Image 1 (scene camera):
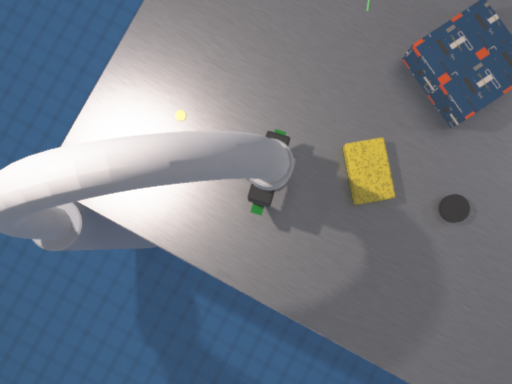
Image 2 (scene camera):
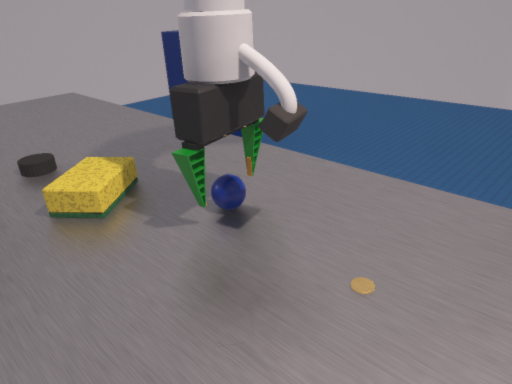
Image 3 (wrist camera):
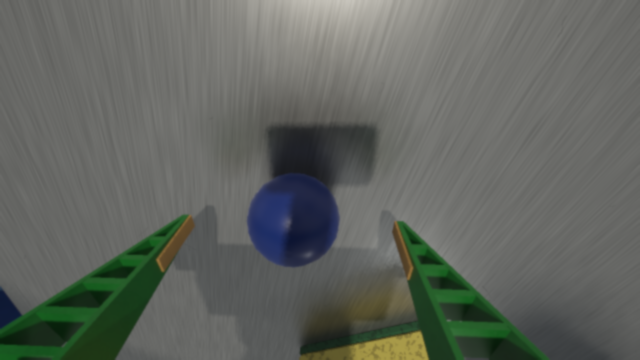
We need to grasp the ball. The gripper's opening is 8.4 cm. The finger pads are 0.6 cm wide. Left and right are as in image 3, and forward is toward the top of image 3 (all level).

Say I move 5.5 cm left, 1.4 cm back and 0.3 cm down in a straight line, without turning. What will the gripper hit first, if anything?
The ball
